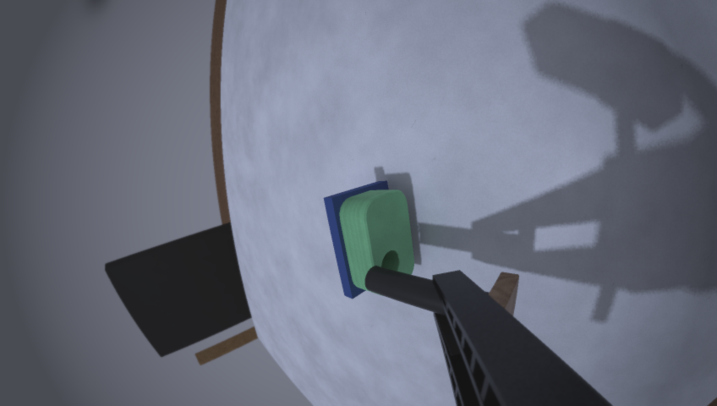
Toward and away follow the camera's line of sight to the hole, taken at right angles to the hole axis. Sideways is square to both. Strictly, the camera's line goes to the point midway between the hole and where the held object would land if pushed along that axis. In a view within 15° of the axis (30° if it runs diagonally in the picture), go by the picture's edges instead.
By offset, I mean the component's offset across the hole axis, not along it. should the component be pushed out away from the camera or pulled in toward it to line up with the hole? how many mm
pushed out away from the camera, 12.8 mm
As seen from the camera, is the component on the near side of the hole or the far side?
near
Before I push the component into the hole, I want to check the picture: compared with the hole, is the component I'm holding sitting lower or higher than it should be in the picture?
lower
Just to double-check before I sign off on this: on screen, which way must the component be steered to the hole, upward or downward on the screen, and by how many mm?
Upward, 9.6 mm
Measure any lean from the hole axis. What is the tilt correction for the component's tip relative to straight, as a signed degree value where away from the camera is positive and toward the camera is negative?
+2.3°
